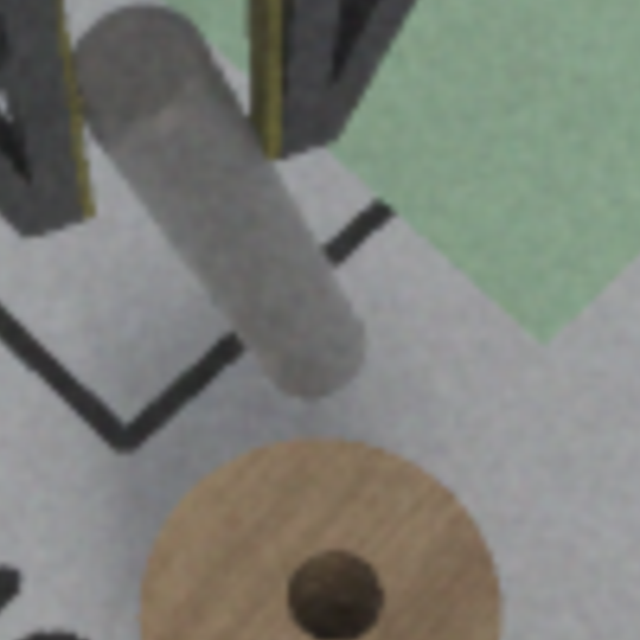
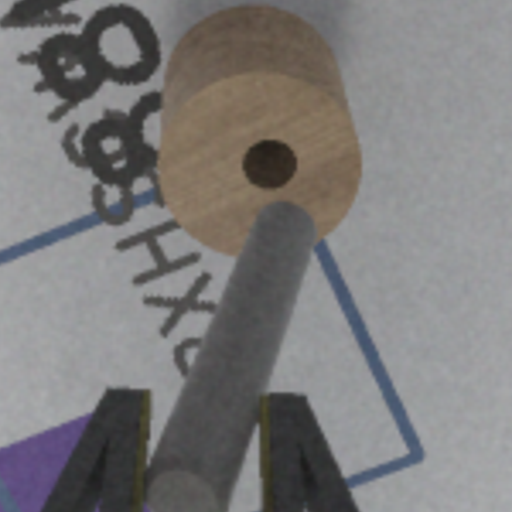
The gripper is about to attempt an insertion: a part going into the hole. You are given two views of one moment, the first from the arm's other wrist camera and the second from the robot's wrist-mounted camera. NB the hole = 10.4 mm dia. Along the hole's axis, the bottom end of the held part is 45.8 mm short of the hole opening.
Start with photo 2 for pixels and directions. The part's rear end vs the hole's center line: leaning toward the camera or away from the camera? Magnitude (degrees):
toward, 2°
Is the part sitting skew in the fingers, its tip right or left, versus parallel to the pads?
right
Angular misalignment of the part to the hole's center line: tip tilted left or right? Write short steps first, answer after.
Tip at (286, 228)
50 mm back along its center line: (214, 418)
If it were straight, that would be at (311, 427)
The difference has a component of 96.0 px left
At about 8.36 px/mm, that's 96.0 / 8.36 = 11.5 mm
Its rear end leans asin(11.5 / 50) = 13° that way, so its tip points right
Final answer: right
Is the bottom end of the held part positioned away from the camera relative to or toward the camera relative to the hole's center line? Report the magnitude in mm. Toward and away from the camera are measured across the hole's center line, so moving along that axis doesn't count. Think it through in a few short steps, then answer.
Photo 2: tip at (286, 228), hole at (269, 164)
Photo 1: tip at (314, 349), hole at (335, 596)
Let g be the gap along the axis, d the offset away from photo 2's camera, and s the offset to the right in photo 2
s ≈ 1.5 mm
In photo 2 it looks 9.9 mm out along the axis: 0.43 g + 0.9 d - 0.01 s = 9.9
In photo 1 it looks 21.9 mm out along the axis: 0.28 g - 0.77 d + 0.58 s = 21.9
Solving: g = 45.6 mm, d = -10.7 mm
Final answer: toward, 10.7 mm
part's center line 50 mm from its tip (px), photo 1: (187, 150)
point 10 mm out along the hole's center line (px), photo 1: (339, 569)
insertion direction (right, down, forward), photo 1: [-0.06, 0.36, 0.93]
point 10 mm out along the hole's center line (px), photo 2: (272, 188)
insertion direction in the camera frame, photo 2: [0.00, -0.29, 0.96]
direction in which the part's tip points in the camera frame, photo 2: [0.23, -0.27, 0.93]
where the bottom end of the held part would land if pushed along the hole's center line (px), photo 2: (271, 111)
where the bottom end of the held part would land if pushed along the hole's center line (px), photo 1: (299, 505)
